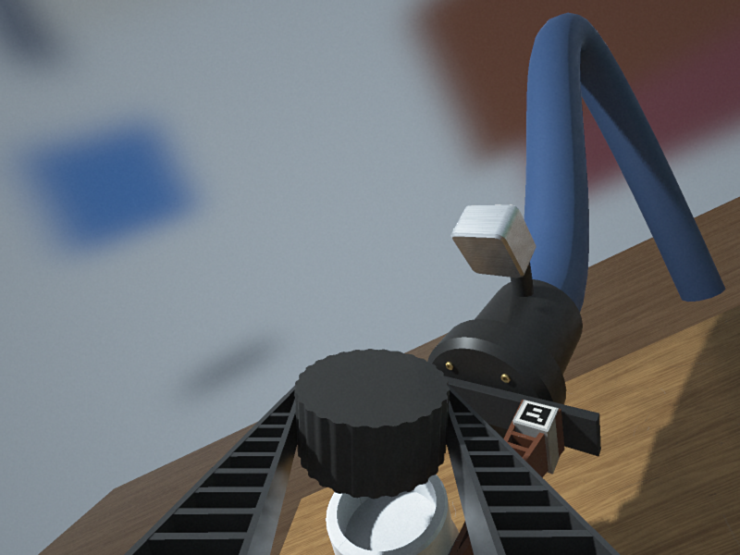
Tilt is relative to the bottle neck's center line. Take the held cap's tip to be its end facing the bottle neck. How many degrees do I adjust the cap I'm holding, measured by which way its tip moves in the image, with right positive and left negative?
12°

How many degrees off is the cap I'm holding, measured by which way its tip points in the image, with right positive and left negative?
-12°

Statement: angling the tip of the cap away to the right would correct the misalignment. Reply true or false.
true

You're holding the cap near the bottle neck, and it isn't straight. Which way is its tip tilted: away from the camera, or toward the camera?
toward

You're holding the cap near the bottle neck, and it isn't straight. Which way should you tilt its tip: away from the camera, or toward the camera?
away

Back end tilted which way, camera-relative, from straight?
Away from the camera.
